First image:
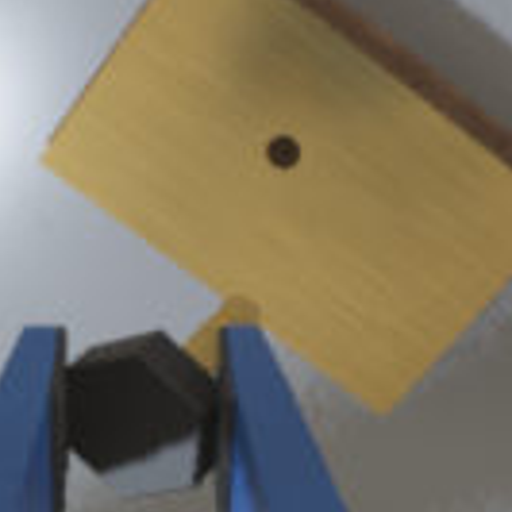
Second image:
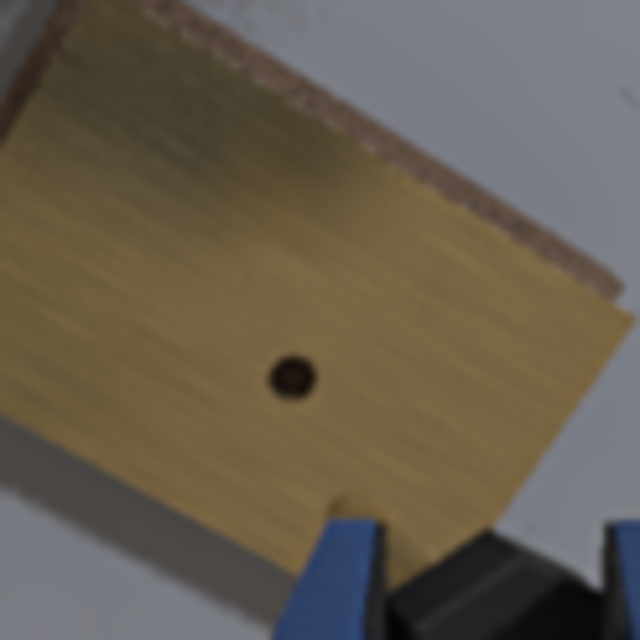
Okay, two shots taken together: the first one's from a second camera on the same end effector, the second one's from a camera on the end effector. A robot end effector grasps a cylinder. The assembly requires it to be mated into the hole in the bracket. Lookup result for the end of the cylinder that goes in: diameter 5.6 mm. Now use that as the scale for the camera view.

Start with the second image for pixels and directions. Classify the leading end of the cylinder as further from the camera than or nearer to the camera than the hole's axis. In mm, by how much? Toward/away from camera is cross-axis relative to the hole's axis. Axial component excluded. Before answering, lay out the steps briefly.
The second image: tip at [352, 515], hole at [292, 378]
The first image: tip at [240, 315], hole at [283, 152]
Let g be the gap along the axis, d the offset away from the second image's camera, and s the offset to the right in the second image
s ≈ 1.4 mm
In the second image it looks 14.0 mm out along the axis: 0.35 g + 0.94 d - 0.01 s = 14.0
In the first image it looks 22.4 mm out along the axis: 0.31 g - 0.81 d + 0.5 s = 22.4
Solving: g = 55.2 mm, d = -5.7 mm
Final answer: 5.7 mm nearer
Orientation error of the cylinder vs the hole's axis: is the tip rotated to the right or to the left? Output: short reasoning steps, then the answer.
Tip at [352, 515]
20 mm back along its center line: [438, 602]
If it were straight, that would be at [385, 611]
The difference has a component of 53.9 px to the right
At about 11.74 px/mm, that's 53.9 / 11.74 = 4.6 mm
Its tail end leans asin(4.6 / 20) = 13° that way, so its tip points to the left
Final answer: left
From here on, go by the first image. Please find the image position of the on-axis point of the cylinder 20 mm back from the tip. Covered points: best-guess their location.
[180, 377]
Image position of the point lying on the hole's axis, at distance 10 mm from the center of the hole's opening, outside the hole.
[277, 170]
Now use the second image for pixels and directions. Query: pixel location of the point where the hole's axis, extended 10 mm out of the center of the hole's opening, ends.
[301, 407]
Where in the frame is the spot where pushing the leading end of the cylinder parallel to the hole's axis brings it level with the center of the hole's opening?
[288, 332]
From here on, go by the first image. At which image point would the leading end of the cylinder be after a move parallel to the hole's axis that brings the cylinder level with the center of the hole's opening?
[283, 185]
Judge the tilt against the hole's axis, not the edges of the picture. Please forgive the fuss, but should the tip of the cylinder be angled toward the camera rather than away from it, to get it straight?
No
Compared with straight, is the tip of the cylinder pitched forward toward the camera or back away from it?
The tip is pitched forward toward the camera.
